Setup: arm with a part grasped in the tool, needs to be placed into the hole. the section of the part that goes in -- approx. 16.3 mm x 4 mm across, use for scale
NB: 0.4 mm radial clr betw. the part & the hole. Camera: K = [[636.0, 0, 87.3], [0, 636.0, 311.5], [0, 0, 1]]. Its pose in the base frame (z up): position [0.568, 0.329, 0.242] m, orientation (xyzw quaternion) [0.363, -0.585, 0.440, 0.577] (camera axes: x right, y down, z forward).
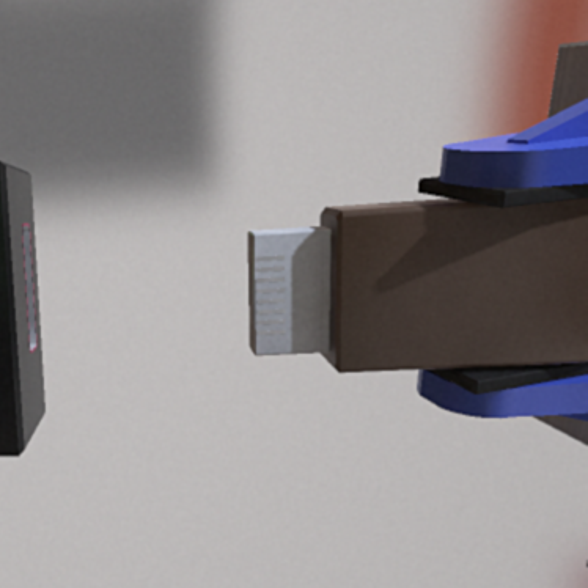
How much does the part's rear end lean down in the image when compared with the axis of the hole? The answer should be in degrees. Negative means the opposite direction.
-1

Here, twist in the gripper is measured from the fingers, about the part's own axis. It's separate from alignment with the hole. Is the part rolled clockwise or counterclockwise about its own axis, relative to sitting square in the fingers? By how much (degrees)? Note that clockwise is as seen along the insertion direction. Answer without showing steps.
6° clockwise

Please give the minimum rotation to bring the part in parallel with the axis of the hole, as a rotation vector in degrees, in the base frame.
[-1, -1, 0]

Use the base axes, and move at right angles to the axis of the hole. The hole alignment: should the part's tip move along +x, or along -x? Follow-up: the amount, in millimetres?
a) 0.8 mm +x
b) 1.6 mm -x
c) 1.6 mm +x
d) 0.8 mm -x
c

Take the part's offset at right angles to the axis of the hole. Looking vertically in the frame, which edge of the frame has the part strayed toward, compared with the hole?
The bottom edge

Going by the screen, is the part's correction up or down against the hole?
The correction is up on the screen.

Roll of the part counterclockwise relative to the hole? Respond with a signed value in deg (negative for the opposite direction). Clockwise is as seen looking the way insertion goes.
5

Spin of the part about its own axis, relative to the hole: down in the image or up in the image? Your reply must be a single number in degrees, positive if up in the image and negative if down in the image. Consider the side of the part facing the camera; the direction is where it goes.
-5
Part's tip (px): [250, 293]
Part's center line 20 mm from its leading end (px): [407, 284]
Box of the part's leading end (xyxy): [247, 230, 254, 356]
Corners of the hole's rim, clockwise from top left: [22, 225], [29, 225], [36, 345], [30, 351]
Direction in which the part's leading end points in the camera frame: [-0.99, 0.05, 0.09]
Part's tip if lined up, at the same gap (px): [249, 279]
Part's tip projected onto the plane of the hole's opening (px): [29, 302]
